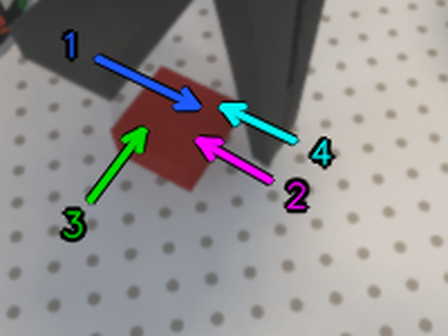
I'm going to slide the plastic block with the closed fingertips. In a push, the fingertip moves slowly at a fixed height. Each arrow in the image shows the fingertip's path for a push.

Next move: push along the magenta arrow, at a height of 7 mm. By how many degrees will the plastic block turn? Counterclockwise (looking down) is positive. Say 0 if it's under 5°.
0
